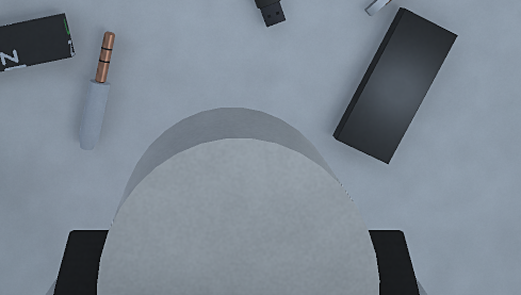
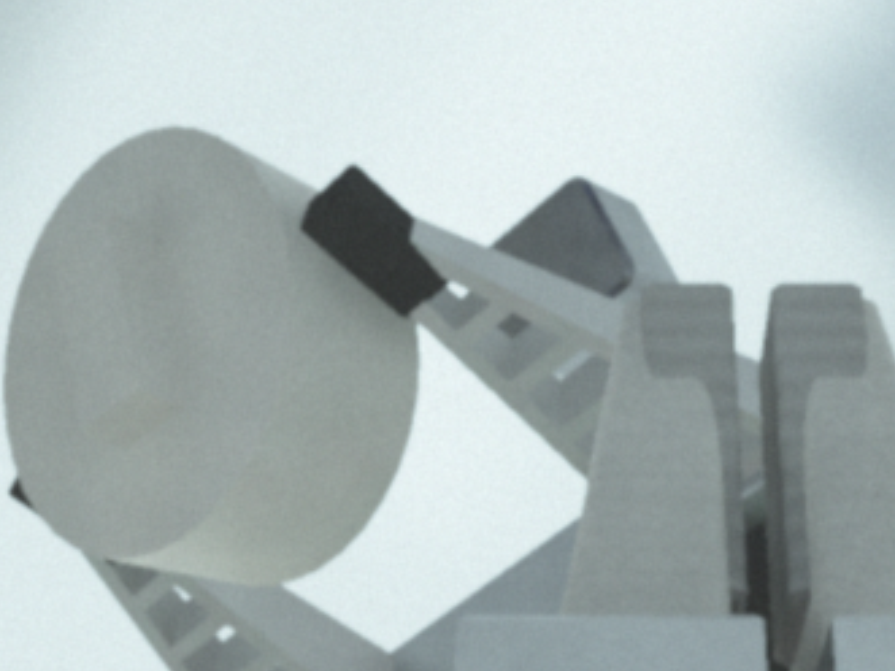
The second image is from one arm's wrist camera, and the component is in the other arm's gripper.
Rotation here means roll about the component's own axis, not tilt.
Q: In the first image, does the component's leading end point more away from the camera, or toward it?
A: away
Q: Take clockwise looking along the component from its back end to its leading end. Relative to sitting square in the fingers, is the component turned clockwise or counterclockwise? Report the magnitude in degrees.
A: counterclockwise, 5°
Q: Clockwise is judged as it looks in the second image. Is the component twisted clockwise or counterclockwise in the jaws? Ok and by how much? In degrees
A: clockwise, 5°
